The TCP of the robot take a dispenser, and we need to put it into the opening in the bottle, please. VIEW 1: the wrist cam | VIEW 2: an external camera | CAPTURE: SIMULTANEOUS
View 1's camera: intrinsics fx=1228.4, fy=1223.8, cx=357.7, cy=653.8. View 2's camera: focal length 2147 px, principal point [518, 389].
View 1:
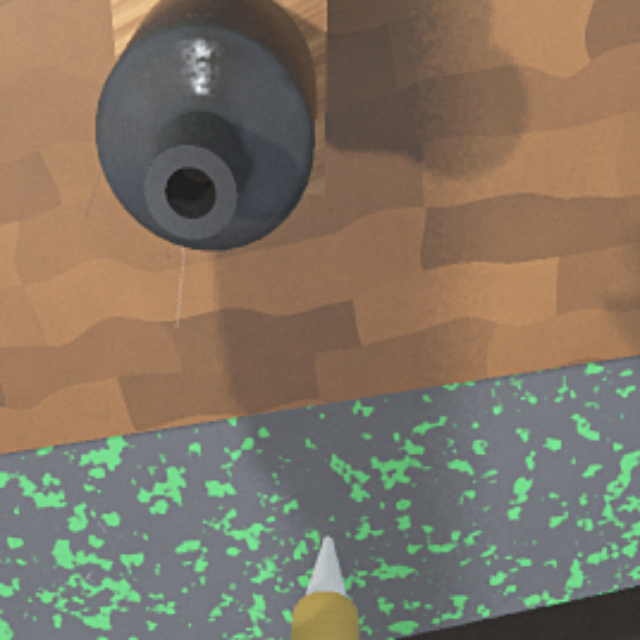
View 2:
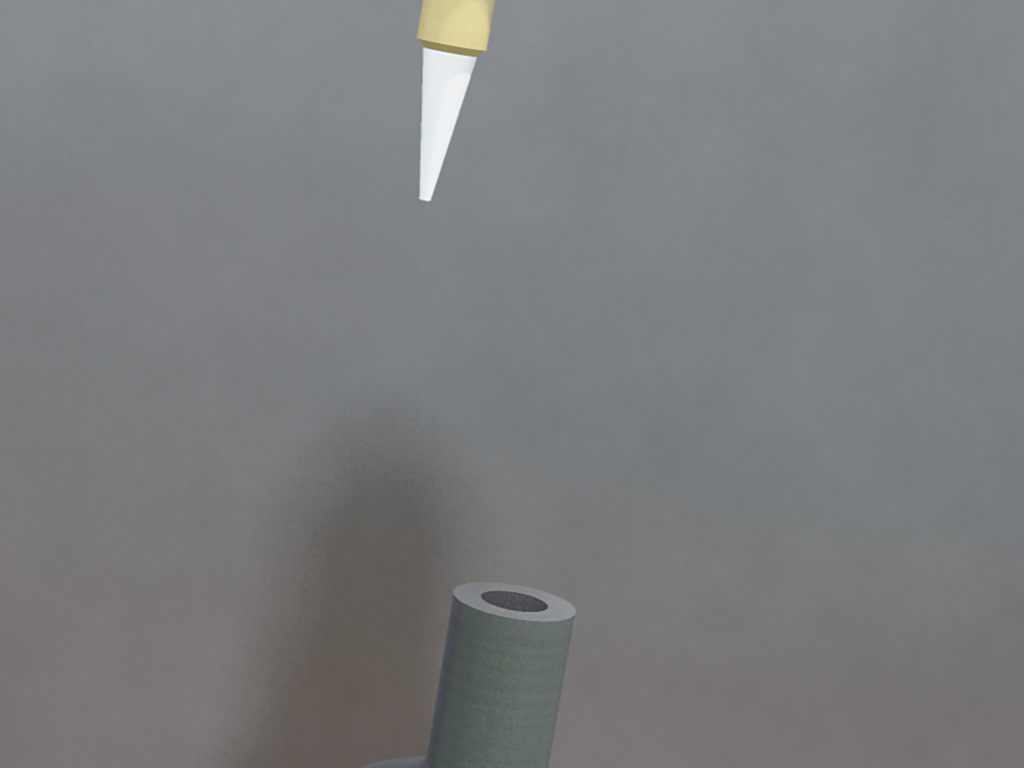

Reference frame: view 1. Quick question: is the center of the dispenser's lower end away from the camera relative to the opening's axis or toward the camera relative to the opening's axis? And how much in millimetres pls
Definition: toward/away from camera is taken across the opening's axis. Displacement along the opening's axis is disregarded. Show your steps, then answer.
View 1: leading end at [328, 540], opening at [190, 193]
View 2: leading end at [424, 199], opening at [514, 601]
Let g be the gap along the axis, d the offset away from view 1's camera, and s the offset to the right in view 1
s ≈ 24.8 mm
In view 1 it looks 37.1 mm out along the axis: 0.31 g + 0.93 d - 0.2 s = 37.1
In view 2 it looks 46.2 mm out along the axis: 0.96 g + 0.26 d + 0.04 s = 46.2
Solving: g = 38.3 mm, d = 32.5 mm
Answer: away, 32.5 mm
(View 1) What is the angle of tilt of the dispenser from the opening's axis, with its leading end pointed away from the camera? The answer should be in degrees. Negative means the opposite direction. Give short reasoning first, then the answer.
Leading end at [328, 540]
20 mm back along its center line: [325, 622]
If it were straight, that would be at [327, 625]
The difference has a component of 2.3 px toward the camera
At about 6.41 px/mm, that's 2.3 / 6.41 = 0.4 mm
Its back end leans asin(0.4 / 20) = 1° that way, so its leading end points away from the camera
Answer: 1
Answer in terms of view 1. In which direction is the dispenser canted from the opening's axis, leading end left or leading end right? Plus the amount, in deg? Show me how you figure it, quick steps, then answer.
Leading end at [328, 540]
20 mm back along its center line: [325, 622]
If it were straight, that would be at [327, 625]
The difference has a component of 2.9 px left
At about 7.91 px/mm, that's 2.9 / 7.91 = 0.4 mm
Its back end leans asin(0.4 / 20) = 1° that way, so its leading end points right
Answer: right, 1°
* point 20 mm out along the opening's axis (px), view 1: [177, 240]
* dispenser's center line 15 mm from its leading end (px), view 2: [445, 77]
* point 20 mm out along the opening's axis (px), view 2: [545, 422]
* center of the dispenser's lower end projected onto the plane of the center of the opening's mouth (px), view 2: [377, 498]
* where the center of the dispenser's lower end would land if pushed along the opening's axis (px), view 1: [328, 416]
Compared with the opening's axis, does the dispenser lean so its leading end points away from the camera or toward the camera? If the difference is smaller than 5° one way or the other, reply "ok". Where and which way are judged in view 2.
ok
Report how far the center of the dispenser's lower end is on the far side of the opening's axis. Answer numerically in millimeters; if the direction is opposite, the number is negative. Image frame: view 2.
37.0
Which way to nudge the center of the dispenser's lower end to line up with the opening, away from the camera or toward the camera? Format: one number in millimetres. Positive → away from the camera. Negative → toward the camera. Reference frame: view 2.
-37.0
